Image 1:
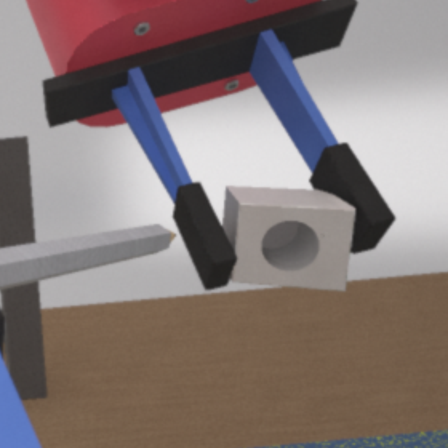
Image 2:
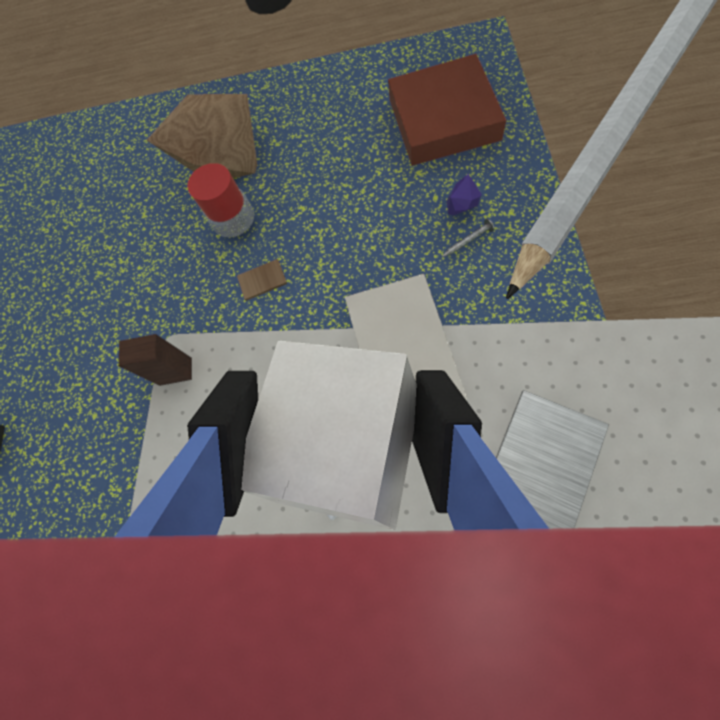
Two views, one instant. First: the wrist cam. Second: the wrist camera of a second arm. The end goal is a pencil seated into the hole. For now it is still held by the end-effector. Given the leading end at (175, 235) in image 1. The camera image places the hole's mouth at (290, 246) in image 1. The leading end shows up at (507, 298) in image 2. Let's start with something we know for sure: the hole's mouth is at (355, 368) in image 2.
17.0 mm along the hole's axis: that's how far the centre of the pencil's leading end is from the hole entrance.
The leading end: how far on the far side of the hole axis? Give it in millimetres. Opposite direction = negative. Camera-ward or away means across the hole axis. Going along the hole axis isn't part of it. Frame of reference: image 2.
-10

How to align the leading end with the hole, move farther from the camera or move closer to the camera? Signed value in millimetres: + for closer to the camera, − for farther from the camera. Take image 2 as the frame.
-10

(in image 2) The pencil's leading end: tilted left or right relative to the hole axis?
Left

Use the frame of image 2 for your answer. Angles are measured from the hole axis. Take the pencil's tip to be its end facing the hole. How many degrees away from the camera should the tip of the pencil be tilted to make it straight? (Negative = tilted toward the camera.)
-11°

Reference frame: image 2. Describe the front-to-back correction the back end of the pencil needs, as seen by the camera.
Leaning away from the camera

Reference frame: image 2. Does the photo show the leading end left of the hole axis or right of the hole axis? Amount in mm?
Right, 28 mm
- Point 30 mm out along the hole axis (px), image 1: (318, 277)
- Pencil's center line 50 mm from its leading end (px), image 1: (81, 253)
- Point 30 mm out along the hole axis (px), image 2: (383, 254)
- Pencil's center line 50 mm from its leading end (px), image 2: (627, 111)
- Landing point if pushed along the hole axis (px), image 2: (498, 375)
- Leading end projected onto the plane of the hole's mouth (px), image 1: (171, 221)
